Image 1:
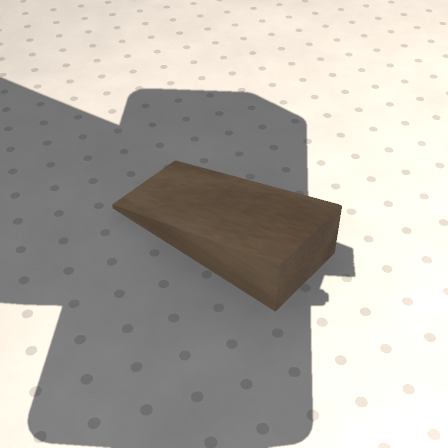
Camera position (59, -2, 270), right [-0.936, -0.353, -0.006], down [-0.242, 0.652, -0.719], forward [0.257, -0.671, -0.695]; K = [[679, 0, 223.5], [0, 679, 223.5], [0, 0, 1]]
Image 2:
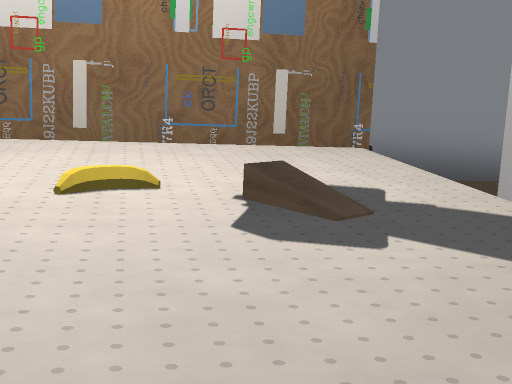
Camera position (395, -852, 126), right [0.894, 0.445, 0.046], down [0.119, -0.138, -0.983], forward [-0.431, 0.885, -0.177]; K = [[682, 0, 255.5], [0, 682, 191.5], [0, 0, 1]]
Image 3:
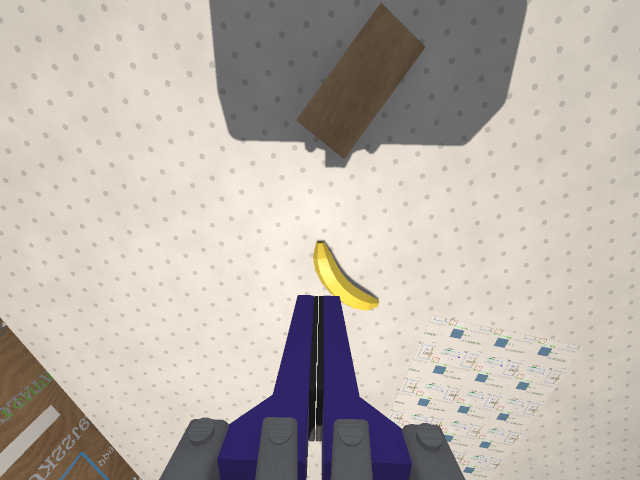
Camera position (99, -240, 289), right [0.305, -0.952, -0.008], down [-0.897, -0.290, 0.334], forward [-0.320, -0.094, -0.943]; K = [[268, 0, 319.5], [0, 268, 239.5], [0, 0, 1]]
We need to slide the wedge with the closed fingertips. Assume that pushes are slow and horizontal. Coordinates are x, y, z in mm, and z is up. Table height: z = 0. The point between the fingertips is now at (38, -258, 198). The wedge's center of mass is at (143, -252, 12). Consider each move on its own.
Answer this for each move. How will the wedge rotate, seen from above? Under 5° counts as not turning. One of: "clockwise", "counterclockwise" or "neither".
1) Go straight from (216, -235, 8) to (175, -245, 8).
clockwise
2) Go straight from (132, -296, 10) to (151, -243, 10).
counterclockwise
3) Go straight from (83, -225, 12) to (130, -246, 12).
neither
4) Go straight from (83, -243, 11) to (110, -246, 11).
neither
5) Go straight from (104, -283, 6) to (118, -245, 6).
clockwise
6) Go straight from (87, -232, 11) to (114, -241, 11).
neither
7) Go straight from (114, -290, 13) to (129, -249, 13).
clockwise
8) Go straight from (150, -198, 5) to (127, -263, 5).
counterclockwise
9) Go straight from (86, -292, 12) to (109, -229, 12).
clockwise
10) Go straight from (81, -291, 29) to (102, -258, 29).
clockwise
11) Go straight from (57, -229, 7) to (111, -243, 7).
neither
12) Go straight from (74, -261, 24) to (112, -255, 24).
neither
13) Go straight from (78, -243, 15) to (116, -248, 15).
neither
